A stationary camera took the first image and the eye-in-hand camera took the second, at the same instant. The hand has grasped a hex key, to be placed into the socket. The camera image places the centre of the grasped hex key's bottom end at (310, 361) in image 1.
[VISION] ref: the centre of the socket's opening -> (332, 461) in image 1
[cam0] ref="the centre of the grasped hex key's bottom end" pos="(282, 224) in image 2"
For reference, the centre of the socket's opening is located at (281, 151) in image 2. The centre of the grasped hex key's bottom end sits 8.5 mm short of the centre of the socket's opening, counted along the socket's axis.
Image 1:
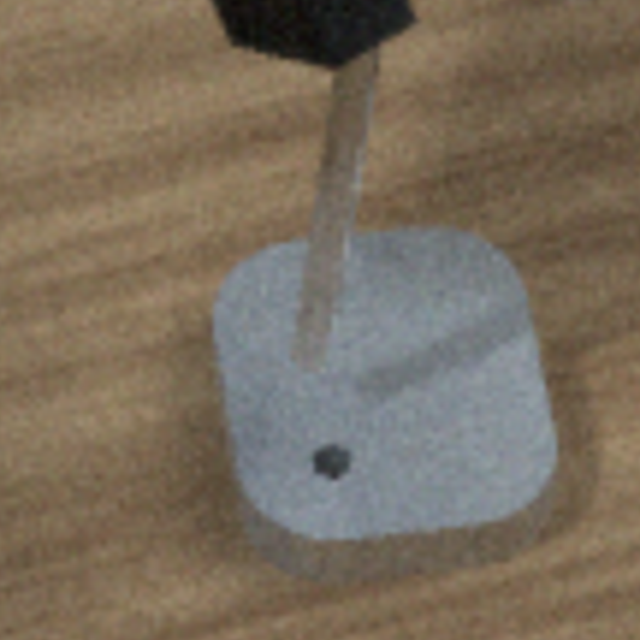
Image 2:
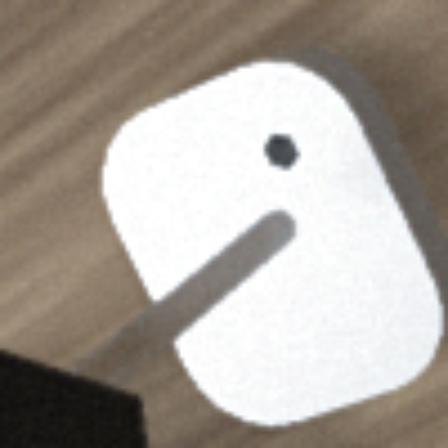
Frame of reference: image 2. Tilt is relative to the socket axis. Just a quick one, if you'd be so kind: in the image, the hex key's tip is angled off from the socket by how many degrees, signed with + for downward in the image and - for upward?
-4°
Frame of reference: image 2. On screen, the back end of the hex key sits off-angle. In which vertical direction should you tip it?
Up
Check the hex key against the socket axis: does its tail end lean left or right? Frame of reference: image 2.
Left
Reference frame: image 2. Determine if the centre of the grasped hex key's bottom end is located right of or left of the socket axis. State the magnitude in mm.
Right, 4 mm
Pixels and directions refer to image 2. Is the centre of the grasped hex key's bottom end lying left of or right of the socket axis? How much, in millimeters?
Right, 4 mm
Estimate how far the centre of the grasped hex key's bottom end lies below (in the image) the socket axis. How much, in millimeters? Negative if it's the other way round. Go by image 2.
4
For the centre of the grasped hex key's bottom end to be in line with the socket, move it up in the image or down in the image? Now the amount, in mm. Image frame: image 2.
Up, 4 mm
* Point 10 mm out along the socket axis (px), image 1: (334, 396)
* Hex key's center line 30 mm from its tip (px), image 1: (345, 138)
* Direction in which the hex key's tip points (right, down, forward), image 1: [-0.09, 0.53, 0.85]
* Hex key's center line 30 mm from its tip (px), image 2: (116, 361)
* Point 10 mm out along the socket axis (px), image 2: (239, 182)
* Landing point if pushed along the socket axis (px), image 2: (316, 196)
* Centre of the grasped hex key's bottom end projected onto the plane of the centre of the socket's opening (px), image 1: (310, 416)
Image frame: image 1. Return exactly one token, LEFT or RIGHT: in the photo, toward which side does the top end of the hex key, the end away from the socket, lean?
RIGHT
